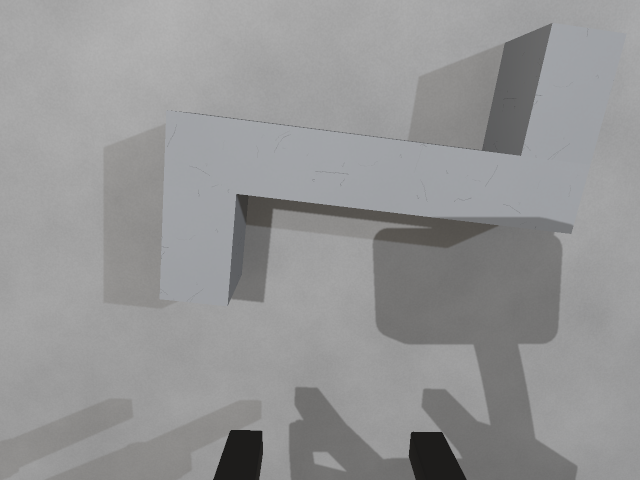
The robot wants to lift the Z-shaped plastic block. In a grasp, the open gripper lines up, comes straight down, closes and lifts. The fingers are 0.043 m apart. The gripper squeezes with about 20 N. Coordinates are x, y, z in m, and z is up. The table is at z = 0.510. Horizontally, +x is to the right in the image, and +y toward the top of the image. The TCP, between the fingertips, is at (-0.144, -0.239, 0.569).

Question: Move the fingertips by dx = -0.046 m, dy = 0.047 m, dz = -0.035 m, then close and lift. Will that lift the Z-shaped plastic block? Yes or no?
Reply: Yes

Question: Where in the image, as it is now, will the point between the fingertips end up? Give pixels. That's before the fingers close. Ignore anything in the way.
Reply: (195, 257)

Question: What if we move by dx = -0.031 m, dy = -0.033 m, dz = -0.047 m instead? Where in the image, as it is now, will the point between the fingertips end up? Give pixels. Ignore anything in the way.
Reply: (253, 434)

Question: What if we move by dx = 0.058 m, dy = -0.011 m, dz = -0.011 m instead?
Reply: (511, 445)

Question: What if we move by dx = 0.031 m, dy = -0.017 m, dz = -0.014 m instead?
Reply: (427, 456)
